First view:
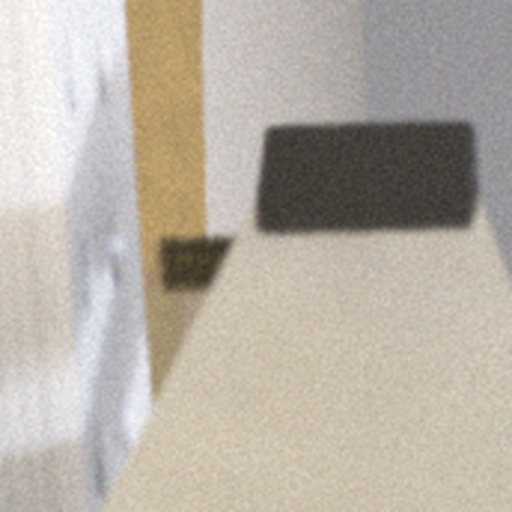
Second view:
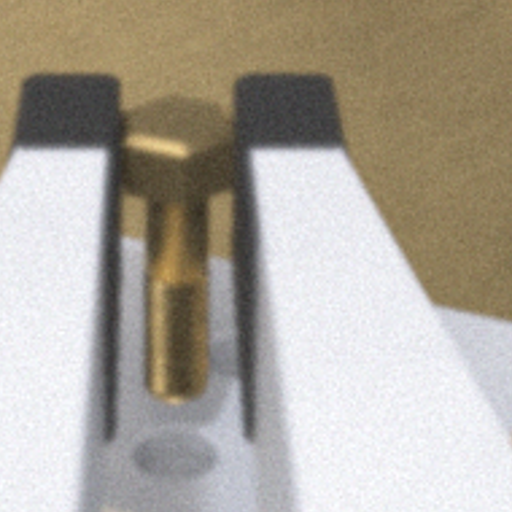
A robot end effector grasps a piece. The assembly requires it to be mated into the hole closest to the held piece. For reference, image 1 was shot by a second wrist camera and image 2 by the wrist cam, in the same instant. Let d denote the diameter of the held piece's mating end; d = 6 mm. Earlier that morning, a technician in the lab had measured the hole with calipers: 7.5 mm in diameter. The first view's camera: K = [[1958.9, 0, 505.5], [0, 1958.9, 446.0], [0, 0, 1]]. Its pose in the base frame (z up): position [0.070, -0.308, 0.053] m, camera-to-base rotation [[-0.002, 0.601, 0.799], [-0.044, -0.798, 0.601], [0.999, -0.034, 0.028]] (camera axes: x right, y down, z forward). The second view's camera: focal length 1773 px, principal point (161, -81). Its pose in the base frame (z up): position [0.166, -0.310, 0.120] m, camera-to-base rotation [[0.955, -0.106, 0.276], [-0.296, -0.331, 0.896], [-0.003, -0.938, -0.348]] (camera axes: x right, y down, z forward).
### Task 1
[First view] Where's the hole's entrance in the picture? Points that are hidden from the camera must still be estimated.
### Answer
(88, 269)
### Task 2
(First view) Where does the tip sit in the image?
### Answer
(160, 265)
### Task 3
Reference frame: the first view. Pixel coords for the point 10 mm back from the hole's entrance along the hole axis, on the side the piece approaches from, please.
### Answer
(195, 266)
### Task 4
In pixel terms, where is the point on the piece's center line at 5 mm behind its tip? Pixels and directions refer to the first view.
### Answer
(214, 263)
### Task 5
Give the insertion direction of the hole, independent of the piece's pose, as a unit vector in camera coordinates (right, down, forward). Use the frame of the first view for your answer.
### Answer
[-1.00, 0.03, -0.03]
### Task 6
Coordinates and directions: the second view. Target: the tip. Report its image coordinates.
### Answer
(176, 384)
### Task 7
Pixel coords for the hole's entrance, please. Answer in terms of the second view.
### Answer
(176, 450)
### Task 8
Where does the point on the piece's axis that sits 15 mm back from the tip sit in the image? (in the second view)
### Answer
(176, 238)
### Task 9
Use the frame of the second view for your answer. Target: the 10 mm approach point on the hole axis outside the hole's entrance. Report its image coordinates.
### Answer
(176, 356)
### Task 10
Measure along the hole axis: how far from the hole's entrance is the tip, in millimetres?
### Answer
7 mm
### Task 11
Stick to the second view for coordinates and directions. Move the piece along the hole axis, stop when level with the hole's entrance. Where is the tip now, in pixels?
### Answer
(176, 447)
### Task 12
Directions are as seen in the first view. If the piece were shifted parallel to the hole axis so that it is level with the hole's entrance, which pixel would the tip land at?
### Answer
(88, 267)
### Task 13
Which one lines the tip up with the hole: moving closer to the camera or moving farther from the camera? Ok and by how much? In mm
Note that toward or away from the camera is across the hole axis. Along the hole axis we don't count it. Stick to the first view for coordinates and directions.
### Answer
0 mm
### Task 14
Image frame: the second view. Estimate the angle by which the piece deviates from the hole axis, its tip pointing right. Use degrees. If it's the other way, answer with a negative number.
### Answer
-0.2
